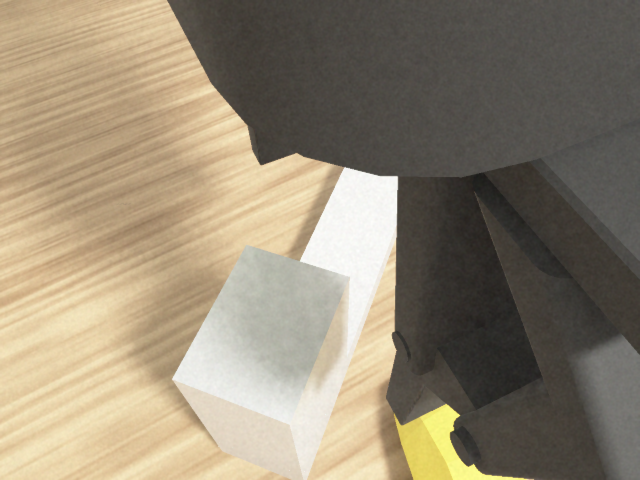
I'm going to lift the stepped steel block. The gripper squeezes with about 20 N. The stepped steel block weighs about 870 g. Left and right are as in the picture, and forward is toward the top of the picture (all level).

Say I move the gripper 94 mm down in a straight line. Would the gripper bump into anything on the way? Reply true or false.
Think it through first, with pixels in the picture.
Path of the gripper's tip: [350, 249] to [345, 386]
Height above the table: 76 mm to -18 mm
After 51 mm, a finger hits the banana at [443, 448].
Answer: true
